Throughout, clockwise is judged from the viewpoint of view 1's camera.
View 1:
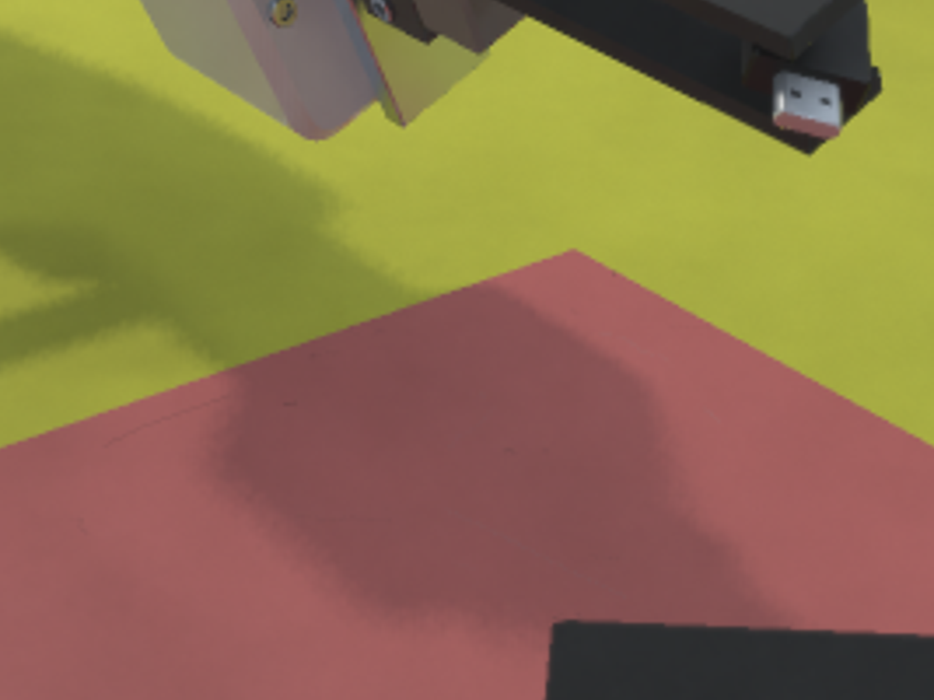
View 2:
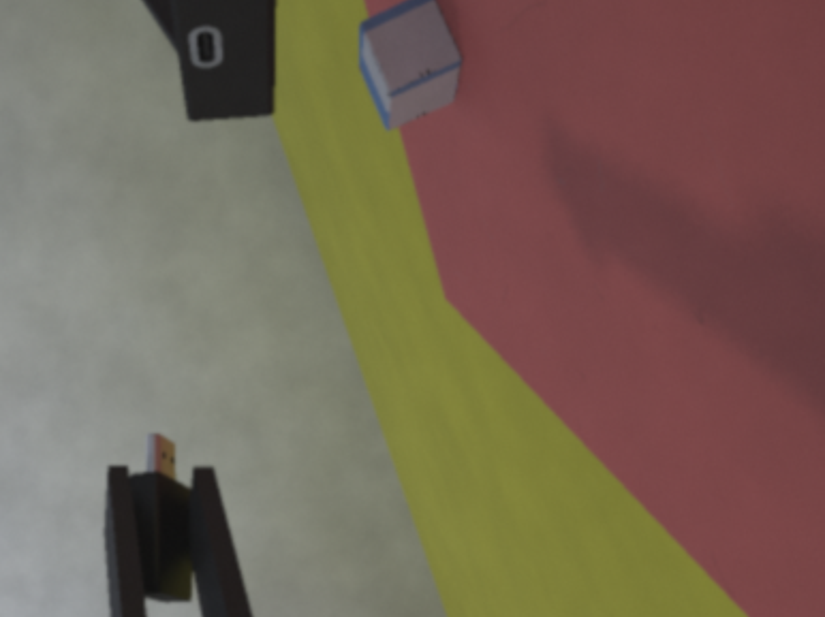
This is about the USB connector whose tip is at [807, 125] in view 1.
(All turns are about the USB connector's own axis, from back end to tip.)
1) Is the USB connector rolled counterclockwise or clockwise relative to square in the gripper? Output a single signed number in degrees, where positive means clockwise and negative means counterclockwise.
+29.2
